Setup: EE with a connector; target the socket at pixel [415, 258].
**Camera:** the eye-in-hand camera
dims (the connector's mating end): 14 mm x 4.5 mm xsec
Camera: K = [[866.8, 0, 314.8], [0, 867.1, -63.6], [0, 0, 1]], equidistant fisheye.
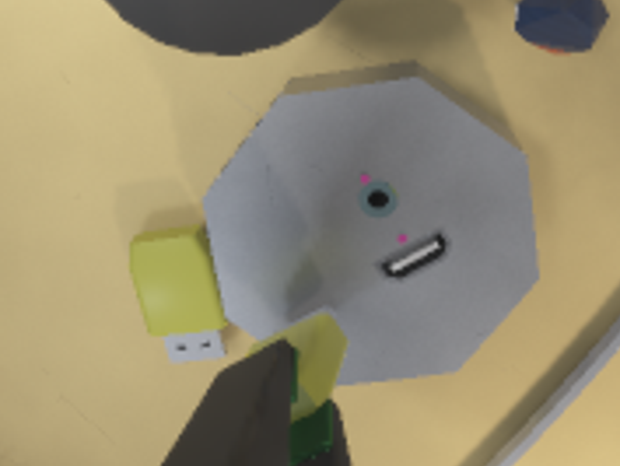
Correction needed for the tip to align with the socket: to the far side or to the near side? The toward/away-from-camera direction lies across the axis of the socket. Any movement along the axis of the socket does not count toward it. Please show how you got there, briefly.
Tip at [307, 325], socket at [415, 258]
Gap along the axis ≈ 3.7 mm
Pushed straight in, it lands at [308, 317]
Its miss has a component of 66.4 px to the far side
Scale that way ≈ 4.16 px/mm
Offset = 66.4 / 4.16 = 16.0 mm
Answer: Near side
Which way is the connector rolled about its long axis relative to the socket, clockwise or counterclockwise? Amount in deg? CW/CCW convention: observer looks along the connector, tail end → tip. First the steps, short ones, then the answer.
Across its tip, its midline runs from [301, 317] to [313, 333]
Matched to the socket, that would run from [301, 317] to [312, 333]
So it's rolled about 1° counterclockwise
Answer: 1° counterclockwise
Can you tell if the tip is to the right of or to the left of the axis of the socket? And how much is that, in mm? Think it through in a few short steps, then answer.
Tip at [307, 325], socket at [415, 258]
Gap along the axis ≈ 3.7 mm
Pushed straight in, it lands at [308, 317]
Its miss has a component of 101.8 px left
Scale that way ≈ 4.7 px/mm
Offset = 101.8 / 4.7 = 21.7 mm
Answer: 21.7 mm left
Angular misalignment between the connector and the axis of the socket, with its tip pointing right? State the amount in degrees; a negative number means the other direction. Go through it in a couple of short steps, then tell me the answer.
Tip at [307, 325]
10 mm back along its center line: [297, 347]
If it were straight, that would be at [303, 346]
The difference has a component of 5.3 px left
At about 4.95 px/mm, that's 5.3 / 4.95 = 1.1 mm
Its tail end leans asin(1.1 / 10) = 6° that way, so its tip points right
Answer: 6
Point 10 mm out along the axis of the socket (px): [416, 276]
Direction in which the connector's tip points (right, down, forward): [0.19, -0.06, 0.98]
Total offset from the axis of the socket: 26.9 mm
